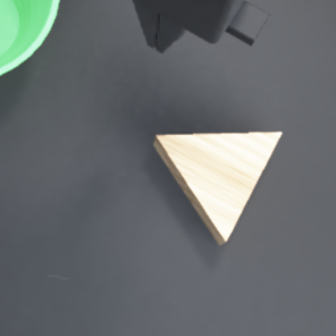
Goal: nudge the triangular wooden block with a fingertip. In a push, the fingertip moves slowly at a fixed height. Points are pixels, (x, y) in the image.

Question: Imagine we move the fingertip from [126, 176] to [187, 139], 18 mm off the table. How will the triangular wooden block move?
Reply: It slides, and turns clockwise by about 30° (seen from above).
